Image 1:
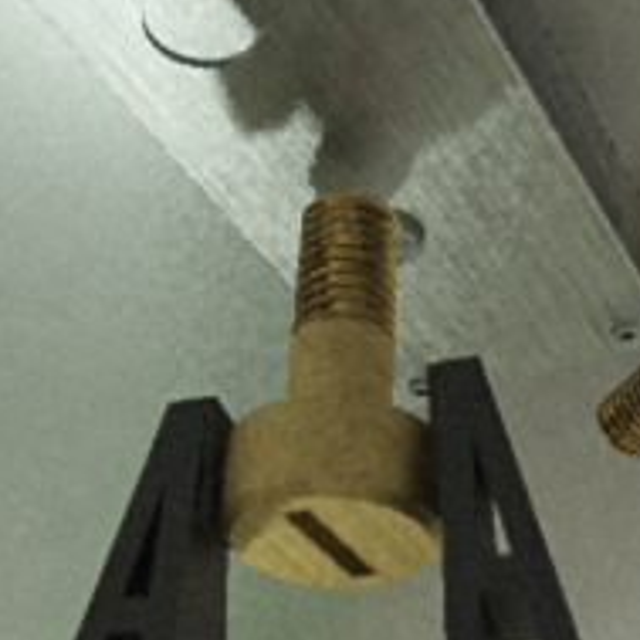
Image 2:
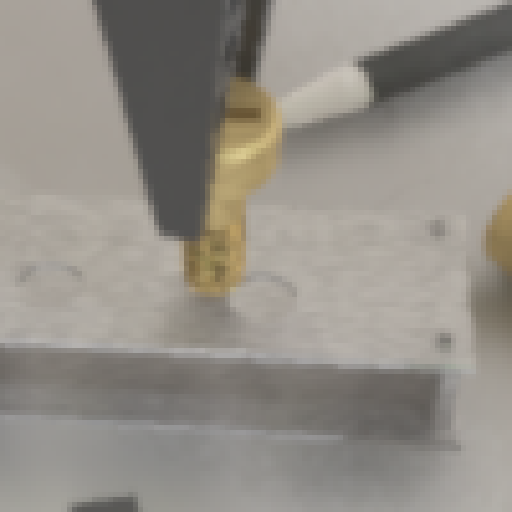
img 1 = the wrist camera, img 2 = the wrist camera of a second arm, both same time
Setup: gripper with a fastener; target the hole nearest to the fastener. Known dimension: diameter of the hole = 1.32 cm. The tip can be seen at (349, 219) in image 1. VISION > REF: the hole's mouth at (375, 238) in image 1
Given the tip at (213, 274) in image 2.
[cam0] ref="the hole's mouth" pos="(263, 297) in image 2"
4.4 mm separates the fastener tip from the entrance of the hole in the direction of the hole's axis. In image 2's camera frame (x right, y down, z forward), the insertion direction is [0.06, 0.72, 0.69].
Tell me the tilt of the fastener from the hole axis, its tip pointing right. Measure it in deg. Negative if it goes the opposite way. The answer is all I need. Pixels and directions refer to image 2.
0

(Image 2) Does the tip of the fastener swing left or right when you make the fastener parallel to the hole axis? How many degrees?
0 degrees

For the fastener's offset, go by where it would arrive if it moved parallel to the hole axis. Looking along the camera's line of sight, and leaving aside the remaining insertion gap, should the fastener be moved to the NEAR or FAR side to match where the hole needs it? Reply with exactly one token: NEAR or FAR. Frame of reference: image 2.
NEAR

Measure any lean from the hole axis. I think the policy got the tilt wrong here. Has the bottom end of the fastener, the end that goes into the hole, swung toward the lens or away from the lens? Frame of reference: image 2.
away

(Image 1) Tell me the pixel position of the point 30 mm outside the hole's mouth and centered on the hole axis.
(380, 445)

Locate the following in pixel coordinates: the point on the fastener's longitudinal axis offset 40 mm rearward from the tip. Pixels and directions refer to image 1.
(331, 527)

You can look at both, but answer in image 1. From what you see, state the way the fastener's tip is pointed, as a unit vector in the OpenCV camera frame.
[0.06, -0.75, 0.65]

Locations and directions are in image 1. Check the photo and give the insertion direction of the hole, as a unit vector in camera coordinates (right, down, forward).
[0.02, -0.74, 0.67]

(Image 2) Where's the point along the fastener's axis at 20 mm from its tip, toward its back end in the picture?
(214, 200)

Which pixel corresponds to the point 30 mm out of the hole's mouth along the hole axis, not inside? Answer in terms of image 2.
(269, 181)

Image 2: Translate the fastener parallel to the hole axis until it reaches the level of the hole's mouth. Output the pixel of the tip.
(213, 290)

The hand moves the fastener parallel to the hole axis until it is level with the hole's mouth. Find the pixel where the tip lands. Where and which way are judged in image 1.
(349, 191)
